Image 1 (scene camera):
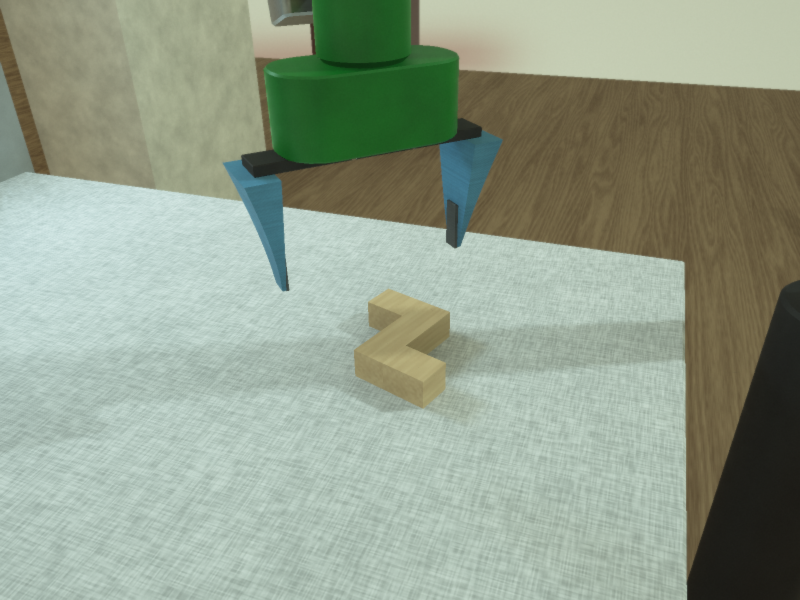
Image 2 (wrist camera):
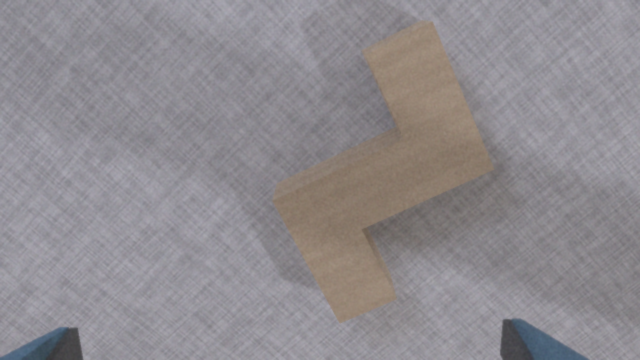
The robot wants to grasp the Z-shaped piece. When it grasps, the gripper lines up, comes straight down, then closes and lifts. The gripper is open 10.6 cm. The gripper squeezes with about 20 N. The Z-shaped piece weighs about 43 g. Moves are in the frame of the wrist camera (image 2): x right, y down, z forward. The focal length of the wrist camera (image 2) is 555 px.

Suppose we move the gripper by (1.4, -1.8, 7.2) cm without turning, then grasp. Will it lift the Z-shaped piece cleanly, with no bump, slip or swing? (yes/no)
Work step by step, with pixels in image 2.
Open fingertips: (198, 242) and (476, 237)
Their height above the table: 1.4 cm
Way in: clear.
The fingers overlap it by 0.7 cm from their tips.
Width at the pads: 3.1 cm
Once gripped, the pads press on it about 10° from head-on.
Weight: about 43 g
Center of mass: (379, 176), 3.1 cm horizontally from the middle of where it's gripped
The pads can hold that.
Answer: yes
